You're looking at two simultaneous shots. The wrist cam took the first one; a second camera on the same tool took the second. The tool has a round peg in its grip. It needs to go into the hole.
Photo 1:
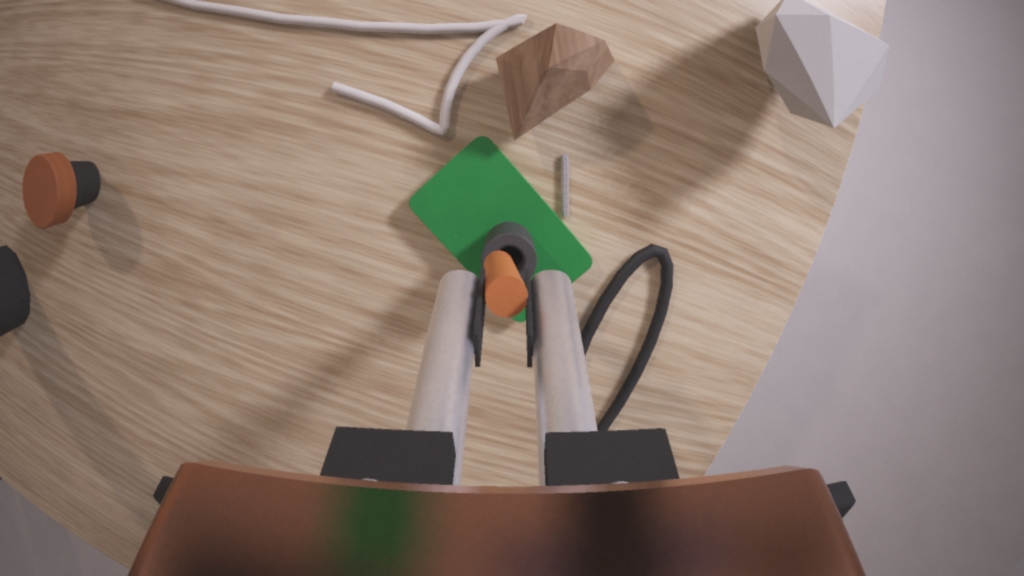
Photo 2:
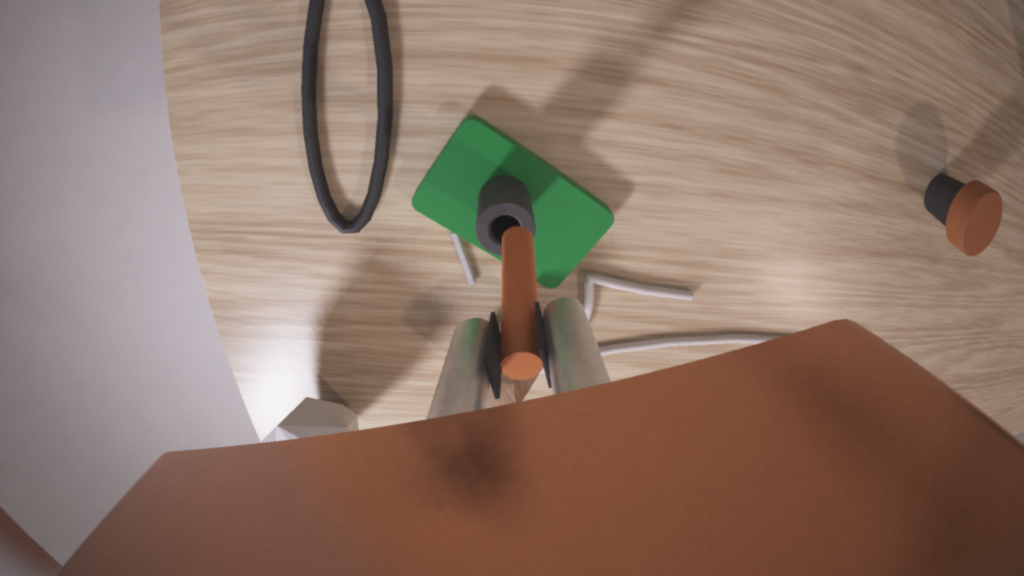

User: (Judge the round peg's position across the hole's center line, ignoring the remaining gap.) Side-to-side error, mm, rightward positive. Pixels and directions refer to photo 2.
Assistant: 4.3 mm
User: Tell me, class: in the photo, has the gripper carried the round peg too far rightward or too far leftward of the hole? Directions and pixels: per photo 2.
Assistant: It has carried it too far rightward.
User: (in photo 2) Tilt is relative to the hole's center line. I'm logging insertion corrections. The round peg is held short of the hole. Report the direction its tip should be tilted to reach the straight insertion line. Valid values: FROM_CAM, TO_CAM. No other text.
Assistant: FROM_CAM
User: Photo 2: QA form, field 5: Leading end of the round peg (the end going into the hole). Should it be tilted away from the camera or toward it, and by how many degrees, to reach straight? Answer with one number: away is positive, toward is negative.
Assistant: 7°
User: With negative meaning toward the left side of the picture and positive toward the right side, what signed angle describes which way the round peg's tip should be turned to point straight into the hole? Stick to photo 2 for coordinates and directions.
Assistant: -2°
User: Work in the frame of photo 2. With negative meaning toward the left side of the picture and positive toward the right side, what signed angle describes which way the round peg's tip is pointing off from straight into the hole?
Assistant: +2°
